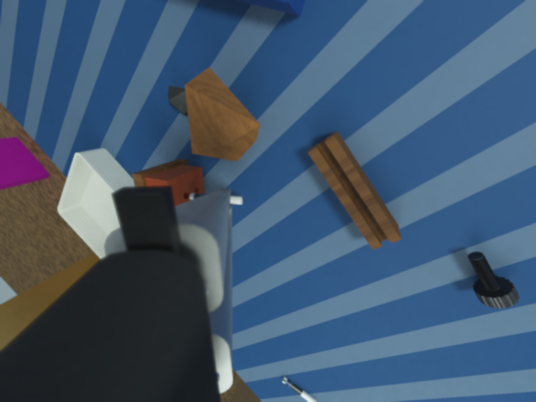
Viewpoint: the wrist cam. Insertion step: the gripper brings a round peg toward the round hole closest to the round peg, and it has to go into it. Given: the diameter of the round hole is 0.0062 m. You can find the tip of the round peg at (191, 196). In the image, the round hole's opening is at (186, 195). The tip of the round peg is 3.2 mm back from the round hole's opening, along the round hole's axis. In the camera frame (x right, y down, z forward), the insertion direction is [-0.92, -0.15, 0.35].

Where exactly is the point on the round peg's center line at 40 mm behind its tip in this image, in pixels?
(238, 200)
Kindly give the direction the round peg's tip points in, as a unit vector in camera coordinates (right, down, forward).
[-0.96, -0.07, 0.26]
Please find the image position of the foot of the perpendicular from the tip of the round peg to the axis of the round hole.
(189, 196)
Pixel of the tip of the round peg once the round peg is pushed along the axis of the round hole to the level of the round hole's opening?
(188, 196)
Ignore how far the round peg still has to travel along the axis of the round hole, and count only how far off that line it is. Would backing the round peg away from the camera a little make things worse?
Yes
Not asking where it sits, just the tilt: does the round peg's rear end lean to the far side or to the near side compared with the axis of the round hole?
Far side
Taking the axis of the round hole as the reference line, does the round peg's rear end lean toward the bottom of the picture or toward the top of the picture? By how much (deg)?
Up, 5°
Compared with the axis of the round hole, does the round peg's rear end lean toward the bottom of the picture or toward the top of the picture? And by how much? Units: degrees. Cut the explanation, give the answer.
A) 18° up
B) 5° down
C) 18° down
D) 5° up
D
